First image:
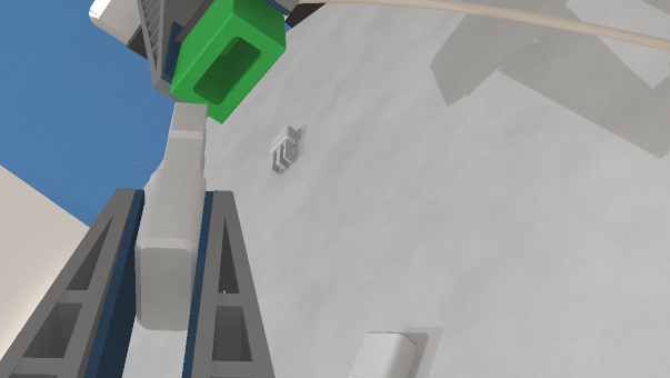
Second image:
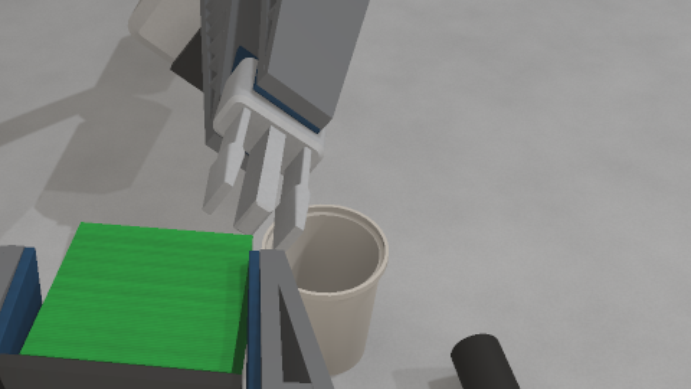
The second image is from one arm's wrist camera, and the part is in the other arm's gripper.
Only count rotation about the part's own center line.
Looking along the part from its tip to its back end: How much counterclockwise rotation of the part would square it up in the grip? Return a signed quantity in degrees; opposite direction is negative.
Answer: -3

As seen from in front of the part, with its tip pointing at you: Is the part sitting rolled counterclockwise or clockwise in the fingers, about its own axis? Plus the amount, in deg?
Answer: 3° counterclockwise

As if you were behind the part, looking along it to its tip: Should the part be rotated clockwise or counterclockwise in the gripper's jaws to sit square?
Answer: Counterclockwise
